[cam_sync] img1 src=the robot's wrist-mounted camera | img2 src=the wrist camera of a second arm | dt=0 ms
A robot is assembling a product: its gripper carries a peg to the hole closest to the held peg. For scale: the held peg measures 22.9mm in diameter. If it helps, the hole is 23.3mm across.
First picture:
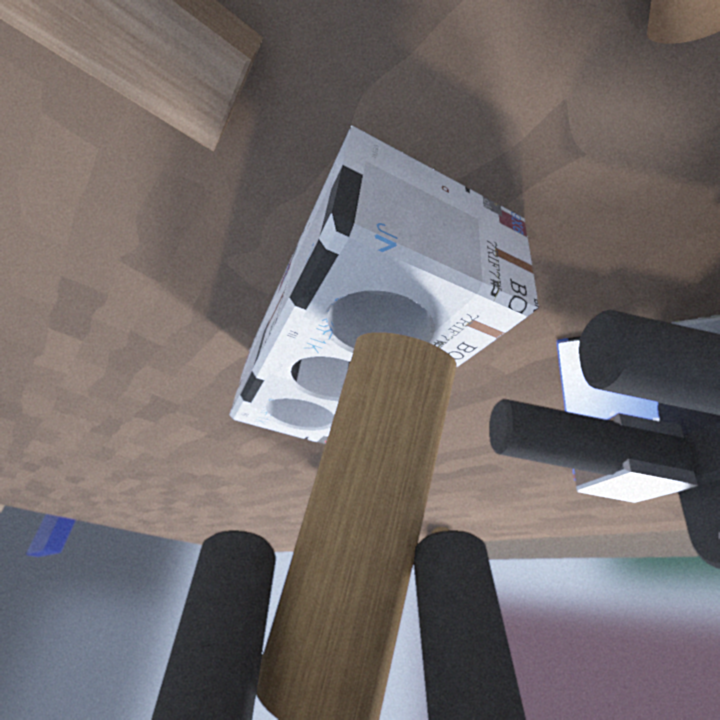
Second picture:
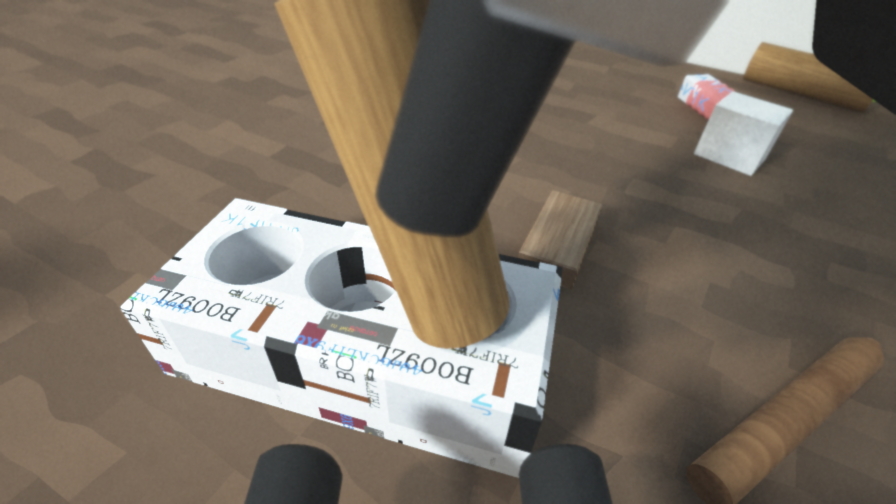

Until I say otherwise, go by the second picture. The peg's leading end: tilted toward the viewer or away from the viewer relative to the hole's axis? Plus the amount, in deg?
6° toward

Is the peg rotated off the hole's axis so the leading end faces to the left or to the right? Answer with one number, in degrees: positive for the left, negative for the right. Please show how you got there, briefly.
Leading end at [459, 309]
50 mm back along its center line: [387, 91]
If it were straight, that would be at [475, 95]
The difference has a component of 91.5 px to the left
At about 6.29 px/mm, that's 91.5 / 6.29 = 14.5 mm
Its rear end leans asin(14.5 / 50) = 17° that way, so its leading end points to the right
Answer: -17

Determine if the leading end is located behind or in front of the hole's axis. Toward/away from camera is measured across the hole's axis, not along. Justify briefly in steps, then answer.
The second picture: leading end at [459, 309], hole at [464, 299]
The first picture: leading end at [405, 354], hole at [378, 328]
Let g be the gap along the axis, d the offset away from the second picture's camera, and s the offset to the right in the second picture
s ≈ -1.1 mm
In the second picture it looks -2.4 mm out along the axis: 0.67 g + 0.75 d + 0.01 s = -2.4
In the first picture it looks 5.1 mm out along the axis: 0.8 g - 0.13 d - 0.59 s = 5.1
Solving: g = 4.4 mm, d = -7.1 mm
Answer: In front
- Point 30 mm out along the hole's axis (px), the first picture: [364, 457]
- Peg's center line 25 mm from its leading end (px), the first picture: [376, 465]
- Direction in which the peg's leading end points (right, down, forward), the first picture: [0.27, -0.92, 0.28]
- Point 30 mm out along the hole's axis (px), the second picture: [473, 199]
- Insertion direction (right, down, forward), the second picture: [-0.03, 0.74, 0.68]
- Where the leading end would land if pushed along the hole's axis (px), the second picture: [458, 322]
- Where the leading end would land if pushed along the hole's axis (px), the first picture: [406, 338]
